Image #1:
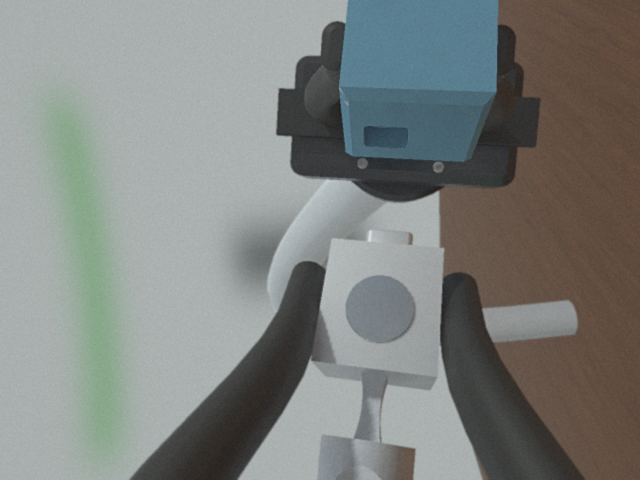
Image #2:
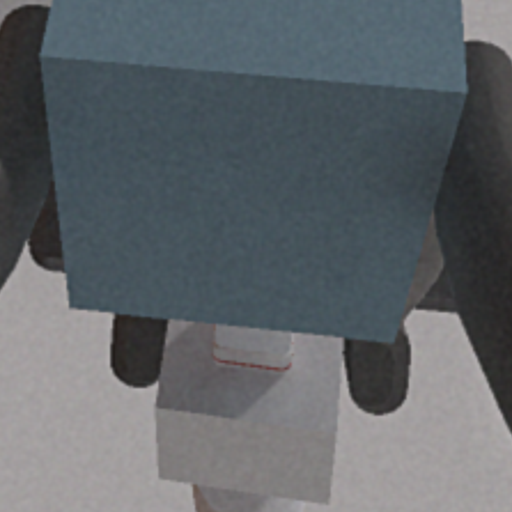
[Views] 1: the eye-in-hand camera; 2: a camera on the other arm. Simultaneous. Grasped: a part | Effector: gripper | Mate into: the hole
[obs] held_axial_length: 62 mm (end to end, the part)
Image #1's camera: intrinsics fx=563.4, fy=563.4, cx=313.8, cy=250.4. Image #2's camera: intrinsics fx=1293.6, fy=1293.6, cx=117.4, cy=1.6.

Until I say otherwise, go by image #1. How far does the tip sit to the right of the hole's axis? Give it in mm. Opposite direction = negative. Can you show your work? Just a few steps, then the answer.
Tip at (390, 238), hole at (385, 137)
Gap along the axis ≈ 26.6 mm
Pushed straight in, it lands at (397, 131)
Its miss has a component of 11.3 px right
Scale that way ≈ 4.18 px/mm
Offset = 11.3 / 4.18 = 2.7 mm
=> 2.7
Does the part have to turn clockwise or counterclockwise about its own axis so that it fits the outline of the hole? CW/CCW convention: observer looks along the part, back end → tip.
clockwise
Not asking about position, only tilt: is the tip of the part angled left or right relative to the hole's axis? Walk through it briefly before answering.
Tip at (390, 238)
30 mm back along its center line: (375, 371)
If it were straight, that would be at (380, 373)
The difference has a component of 5.3 px left
At about 4.81 px/mm, that's 5.3 / 4.81 = 1.1 mm
Its back end leans asin(1.1 / 30) = 2° that way, so its tip points right
=> right
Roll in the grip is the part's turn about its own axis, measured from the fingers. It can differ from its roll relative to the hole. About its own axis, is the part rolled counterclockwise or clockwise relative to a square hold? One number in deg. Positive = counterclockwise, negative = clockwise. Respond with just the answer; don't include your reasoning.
3
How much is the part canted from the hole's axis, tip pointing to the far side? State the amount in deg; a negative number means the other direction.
3
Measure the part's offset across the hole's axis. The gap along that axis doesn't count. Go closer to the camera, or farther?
Farther.
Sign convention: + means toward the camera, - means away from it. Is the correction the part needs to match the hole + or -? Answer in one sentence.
The correction is -.
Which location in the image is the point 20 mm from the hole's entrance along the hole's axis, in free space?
(380, 214)
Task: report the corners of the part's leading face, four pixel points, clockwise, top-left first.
(368, 228), (412, 232), (411, 247), (370, 243)
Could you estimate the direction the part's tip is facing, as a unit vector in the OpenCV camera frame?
[0.14, -0.94, 0.31]
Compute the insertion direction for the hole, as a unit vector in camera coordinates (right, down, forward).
[0.10, -0.96, 0.27]
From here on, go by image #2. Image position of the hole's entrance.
(291, 229)
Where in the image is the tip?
(255, 315)
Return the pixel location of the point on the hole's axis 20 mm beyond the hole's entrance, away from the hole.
(279, 316)
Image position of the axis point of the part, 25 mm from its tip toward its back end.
(253, 391)
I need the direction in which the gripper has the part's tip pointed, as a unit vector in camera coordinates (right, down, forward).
[-0.07, -0.62, -0.78]
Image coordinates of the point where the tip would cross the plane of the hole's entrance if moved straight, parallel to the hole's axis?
(268, 201)
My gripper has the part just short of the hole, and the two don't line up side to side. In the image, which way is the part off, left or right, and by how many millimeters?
Left, 2.9 mm
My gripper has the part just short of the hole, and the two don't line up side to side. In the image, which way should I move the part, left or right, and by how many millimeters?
Right, 2.9 mm
